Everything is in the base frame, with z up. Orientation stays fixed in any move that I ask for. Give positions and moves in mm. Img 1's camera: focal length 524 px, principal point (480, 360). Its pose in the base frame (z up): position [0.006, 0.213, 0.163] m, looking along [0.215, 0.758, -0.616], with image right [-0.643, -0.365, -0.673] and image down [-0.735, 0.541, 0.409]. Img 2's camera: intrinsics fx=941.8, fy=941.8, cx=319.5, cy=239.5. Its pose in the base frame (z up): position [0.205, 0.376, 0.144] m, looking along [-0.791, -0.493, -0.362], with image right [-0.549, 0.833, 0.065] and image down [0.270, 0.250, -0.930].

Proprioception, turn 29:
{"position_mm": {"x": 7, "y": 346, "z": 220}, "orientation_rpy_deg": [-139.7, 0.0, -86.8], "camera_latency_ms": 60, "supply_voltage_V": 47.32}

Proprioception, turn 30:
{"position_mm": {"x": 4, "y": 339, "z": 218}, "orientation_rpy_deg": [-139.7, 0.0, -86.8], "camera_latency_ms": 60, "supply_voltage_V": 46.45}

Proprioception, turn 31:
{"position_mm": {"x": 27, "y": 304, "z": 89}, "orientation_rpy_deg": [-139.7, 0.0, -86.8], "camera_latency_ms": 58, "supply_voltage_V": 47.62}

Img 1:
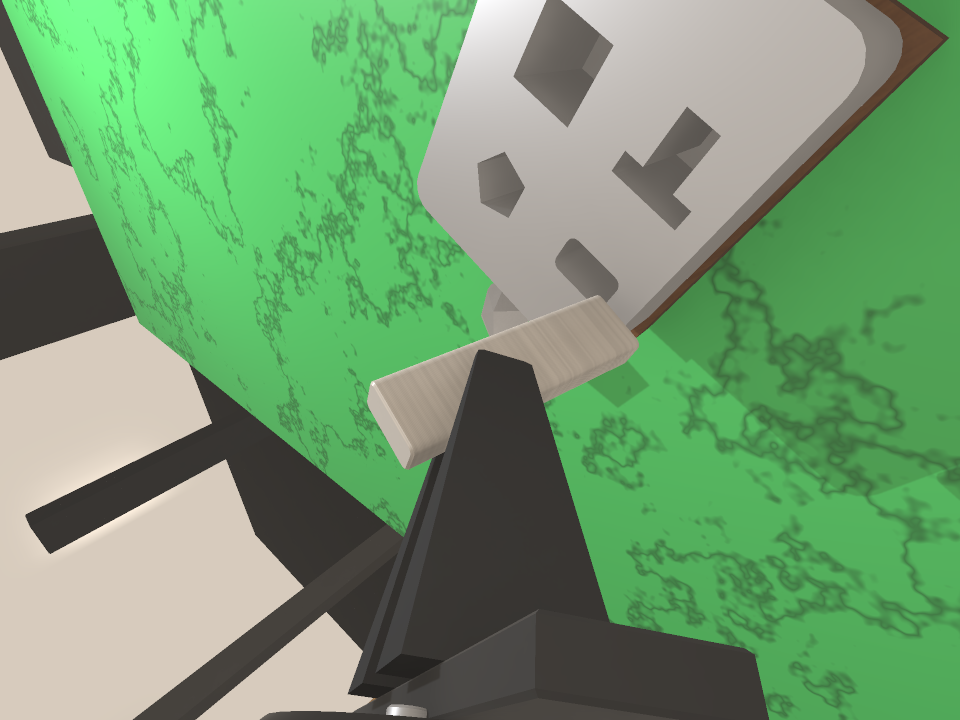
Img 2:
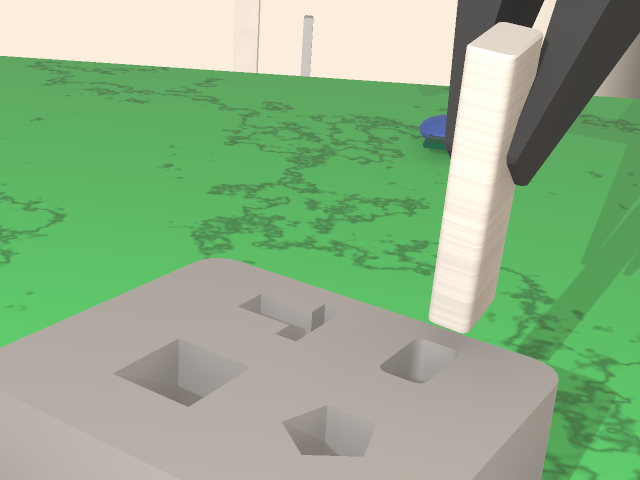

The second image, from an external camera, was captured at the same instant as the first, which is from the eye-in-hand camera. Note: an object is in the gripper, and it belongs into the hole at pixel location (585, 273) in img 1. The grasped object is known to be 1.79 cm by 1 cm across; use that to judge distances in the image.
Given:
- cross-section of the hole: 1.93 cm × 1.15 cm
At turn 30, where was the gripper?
{"x": 4, "y": 339, "z": 218}
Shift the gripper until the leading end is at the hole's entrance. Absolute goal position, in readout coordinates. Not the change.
{"x": 43, "y": 303, "z": 82}
